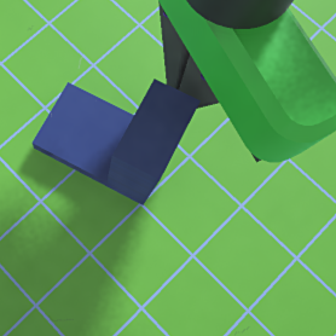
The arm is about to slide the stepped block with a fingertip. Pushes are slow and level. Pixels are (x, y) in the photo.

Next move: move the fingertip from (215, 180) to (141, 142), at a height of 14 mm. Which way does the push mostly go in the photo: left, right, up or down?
left

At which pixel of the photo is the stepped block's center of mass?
(131, 144)

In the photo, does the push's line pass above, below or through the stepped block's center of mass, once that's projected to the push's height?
Above it

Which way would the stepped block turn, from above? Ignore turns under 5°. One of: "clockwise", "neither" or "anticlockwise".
anticlockwise
